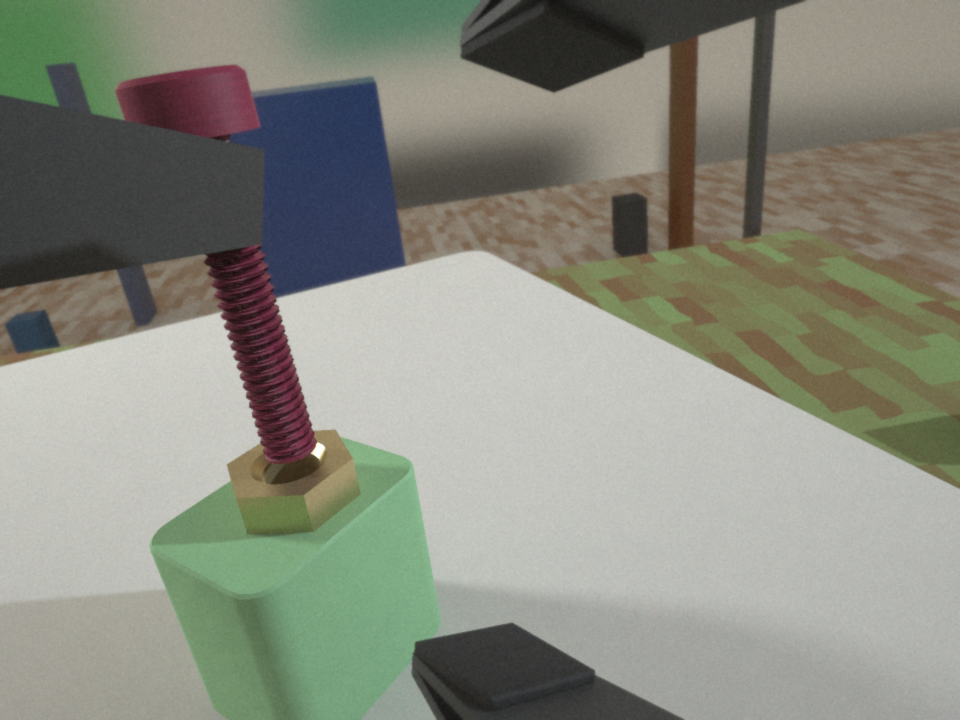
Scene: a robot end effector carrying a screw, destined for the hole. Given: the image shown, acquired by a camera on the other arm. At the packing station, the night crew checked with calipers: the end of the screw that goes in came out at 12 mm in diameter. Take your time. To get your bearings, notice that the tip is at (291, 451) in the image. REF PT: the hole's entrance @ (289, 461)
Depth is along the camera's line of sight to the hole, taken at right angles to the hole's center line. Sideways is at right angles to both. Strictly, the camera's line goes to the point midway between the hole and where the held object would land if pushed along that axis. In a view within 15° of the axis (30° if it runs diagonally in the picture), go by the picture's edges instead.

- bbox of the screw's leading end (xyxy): [265, 438, 317, 465]
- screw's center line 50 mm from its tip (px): (227, 233)
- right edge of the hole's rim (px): (317, 453)
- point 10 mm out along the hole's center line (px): (278, 423)
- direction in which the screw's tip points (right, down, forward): [0.15, 0.91, 0.39]
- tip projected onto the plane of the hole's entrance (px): (294, 460)
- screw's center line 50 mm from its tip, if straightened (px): (233, 235)
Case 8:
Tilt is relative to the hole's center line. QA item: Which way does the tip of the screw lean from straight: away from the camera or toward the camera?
The tip leans 4° toward the camera.
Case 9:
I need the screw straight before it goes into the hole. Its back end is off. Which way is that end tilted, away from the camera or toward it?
Away from the camera.
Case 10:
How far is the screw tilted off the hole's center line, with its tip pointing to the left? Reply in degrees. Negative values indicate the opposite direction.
-1
